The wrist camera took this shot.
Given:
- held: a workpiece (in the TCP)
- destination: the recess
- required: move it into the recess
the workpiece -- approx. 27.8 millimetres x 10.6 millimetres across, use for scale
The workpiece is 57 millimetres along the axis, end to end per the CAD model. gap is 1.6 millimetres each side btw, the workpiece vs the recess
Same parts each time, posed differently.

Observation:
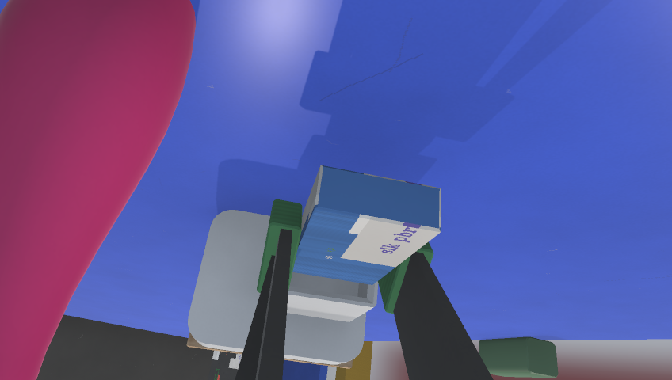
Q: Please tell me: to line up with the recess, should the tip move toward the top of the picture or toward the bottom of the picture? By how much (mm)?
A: 0 mm
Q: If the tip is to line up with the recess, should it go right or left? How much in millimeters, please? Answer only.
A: 0 mm
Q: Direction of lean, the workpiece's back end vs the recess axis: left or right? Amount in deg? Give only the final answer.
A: 0°
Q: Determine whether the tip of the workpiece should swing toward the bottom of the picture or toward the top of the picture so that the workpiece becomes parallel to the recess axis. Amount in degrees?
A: 0°
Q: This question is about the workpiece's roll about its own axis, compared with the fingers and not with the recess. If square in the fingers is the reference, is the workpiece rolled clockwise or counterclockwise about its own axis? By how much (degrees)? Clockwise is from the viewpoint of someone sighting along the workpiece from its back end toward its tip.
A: 0°
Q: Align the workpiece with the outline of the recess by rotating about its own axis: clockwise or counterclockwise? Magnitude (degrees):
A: 0°
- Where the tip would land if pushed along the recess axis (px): (326, 270)

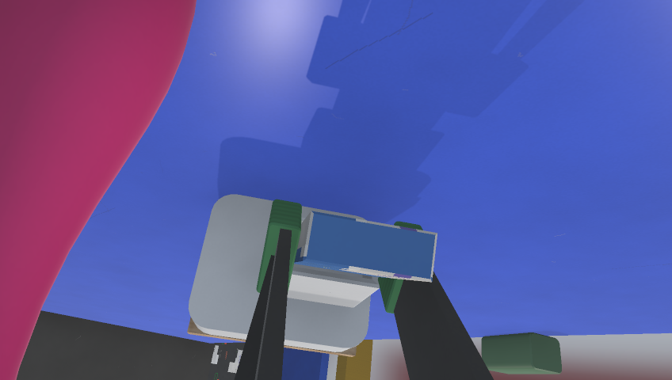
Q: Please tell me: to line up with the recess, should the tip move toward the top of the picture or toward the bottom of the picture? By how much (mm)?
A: 2 mm up
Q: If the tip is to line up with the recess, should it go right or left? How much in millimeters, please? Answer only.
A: 0 mm
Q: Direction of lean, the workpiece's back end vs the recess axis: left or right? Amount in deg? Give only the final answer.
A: 2° left
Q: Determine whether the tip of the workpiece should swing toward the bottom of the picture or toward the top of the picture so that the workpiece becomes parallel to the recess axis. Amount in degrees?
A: 14° down
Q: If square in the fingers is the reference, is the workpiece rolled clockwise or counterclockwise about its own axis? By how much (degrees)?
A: 0°
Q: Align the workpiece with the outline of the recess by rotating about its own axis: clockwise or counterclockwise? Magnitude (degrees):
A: 0°
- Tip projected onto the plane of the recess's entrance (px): (331, 257)

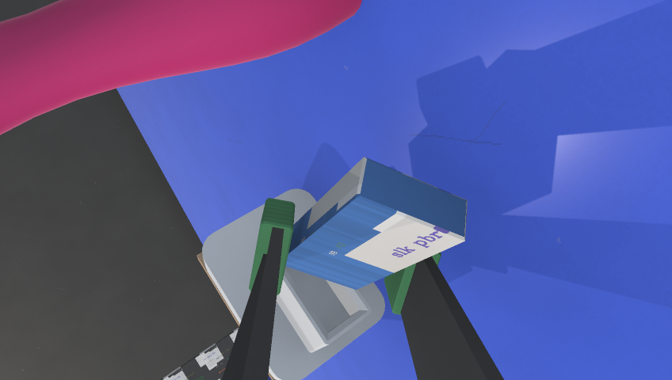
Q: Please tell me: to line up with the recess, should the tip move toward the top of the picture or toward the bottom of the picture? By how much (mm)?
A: 4 mm down
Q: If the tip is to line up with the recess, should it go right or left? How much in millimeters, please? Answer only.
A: 2 mm right
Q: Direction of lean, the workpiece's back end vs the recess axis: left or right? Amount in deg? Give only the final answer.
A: 13° right
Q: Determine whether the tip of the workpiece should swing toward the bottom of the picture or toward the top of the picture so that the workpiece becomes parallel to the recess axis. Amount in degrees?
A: 1° up
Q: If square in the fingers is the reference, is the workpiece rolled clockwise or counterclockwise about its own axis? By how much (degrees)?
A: 5° clockwise
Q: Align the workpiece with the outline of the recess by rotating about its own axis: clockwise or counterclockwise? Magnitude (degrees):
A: 42° clockwise
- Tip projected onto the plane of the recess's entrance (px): (313, 272)

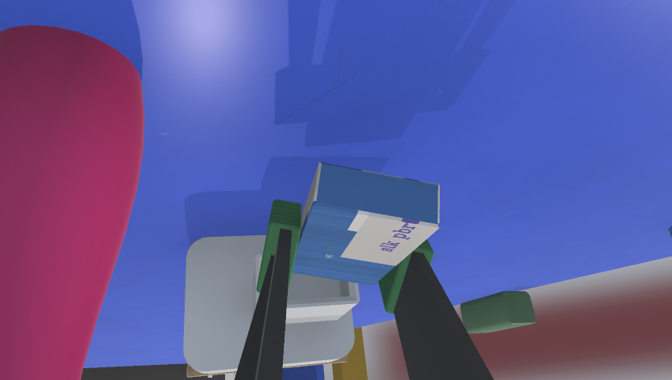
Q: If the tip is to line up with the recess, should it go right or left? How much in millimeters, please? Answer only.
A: 5 mm left
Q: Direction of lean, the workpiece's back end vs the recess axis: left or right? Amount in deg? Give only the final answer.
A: 0°
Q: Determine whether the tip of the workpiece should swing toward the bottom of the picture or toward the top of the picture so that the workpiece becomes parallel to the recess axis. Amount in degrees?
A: 0°
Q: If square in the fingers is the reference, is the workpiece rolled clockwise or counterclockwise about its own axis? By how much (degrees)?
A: 0°
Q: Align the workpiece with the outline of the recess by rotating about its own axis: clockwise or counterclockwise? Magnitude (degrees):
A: 12° counterclockwise
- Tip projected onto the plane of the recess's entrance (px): (322, 279)

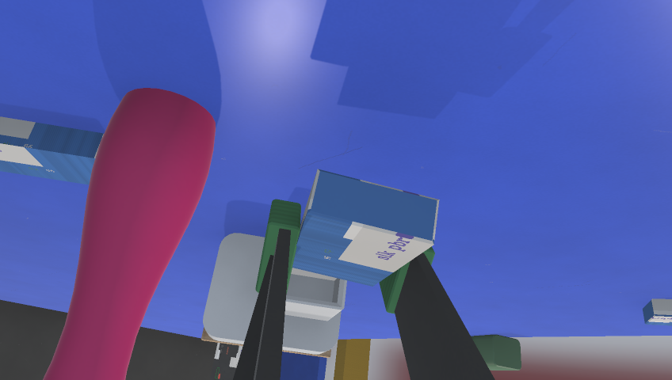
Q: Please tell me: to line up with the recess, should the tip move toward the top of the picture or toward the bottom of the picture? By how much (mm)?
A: 7 mm up
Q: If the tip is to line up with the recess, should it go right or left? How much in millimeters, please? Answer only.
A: 0 mm
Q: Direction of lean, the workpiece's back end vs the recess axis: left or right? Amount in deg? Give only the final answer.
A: 2° left
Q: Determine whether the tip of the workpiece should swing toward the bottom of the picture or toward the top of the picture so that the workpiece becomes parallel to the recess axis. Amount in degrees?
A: 2° down
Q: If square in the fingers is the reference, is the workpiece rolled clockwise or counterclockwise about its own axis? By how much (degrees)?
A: 4° clockwise
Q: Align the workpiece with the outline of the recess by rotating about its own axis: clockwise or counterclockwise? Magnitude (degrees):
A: 4° counterclockwise
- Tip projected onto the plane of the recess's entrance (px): (306, 298)

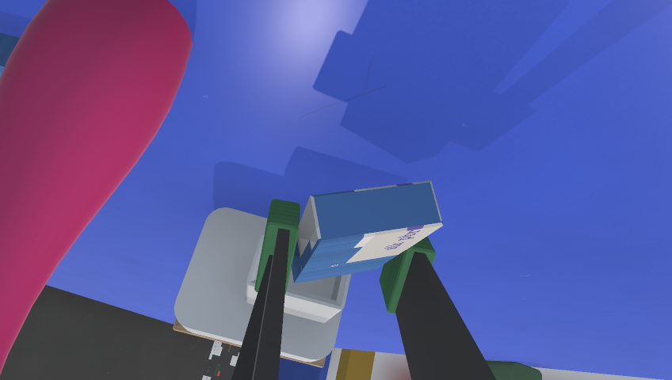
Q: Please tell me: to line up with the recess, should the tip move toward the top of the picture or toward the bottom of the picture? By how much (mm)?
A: 2 mm up
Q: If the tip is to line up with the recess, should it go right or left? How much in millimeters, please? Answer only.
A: 7 mm left
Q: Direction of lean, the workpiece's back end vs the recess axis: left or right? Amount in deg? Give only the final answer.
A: 1° left
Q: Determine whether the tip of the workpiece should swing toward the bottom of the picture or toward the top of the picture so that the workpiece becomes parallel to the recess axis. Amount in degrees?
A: 4° down
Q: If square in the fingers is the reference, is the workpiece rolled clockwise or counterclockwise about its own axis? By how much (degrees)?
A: 18° counterclockwise
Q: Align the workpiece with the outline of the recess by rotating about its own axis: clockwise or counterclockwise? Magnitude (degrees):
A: 24° clockwise
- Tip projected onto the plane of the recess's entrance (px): (320, 277)

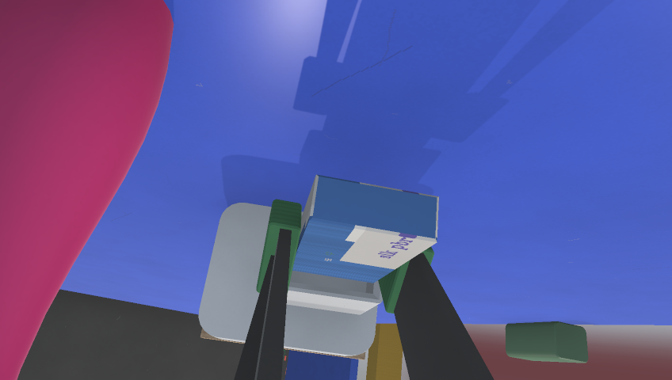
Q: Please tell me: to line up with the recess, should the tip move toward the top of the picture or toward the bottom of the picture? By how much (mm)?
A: 0 mm
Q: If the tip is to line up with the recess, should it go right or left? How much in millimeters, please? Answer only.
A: 0 mm
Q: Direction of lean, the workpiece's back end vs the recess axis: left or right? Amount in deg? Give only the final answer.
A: 3° right
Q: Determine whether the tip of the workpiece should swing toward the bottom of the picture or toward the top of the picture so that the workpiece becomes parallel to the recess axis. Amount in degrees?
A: 0°
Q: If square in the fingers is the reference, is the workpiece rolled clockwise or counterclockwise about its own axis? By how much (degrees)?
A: 0°
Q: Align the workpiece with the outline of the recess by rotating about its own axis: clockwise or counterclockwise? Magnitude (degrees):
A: 0°
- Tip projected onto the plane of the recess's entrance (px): (331, 265)
